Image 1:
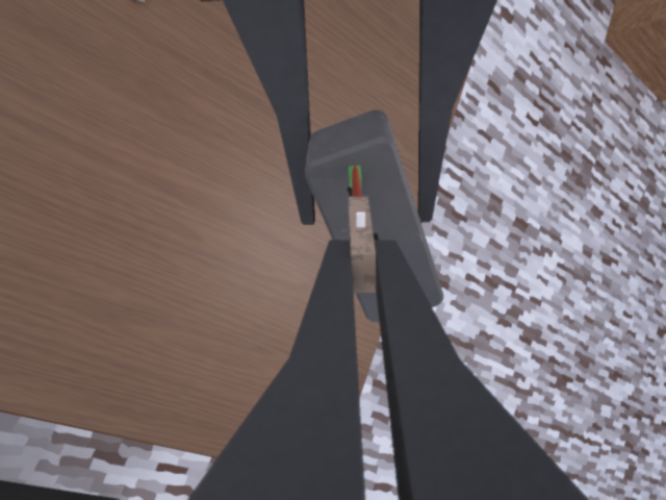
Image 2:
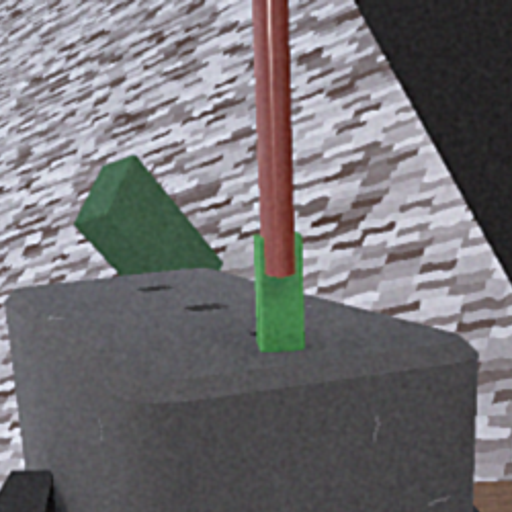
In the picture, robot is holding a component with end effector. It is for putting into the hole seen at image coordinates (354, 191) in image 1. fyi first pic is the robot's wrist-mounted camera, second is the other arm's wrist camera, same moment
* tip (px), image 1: (354, 170)
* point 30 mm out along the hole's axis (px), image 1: (357, 232)
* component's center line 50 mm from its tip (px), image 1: (361, 243)
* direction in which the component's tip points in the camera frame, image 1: [0.01, -0.52, 0.85]
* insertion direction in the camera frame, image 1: [0.01, -0.52, 0.85]
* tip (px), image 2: (280, 347)
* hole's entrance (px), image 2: (277, 333)
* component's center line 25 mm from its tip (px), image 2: (271, 40)
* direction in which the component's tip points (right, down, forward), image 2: [0.07, 0.94, 0.33]
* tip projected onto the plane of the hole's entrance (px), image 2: (281, 349)
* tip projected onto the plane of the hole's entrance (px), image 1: (354, 170)

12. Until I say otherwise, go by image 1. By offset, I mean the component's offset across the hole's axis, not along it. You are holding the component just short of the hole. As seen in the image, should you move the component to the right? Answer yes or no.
No

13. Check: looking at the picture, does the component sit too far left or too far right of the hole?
Too far right

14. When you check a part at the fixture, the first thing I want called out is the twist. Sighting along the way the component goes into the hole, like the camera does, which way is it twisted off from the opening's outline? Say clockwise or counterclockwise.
clockwise

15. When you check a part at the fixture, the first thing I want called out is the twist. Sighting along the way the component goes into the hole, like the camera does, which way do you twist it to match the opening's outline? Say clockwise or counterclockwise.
counterclockwise

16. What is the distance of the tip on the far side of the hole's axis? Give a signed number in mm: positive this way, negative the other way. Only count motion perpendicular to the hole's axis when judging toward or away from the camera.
-7.7

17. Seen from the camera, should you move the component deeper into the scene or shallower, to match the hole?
Deeper

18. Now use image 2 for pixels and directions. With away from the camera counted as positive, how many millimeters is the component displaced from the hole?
-7.7 mm

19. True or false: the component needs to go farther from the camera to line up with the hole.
True
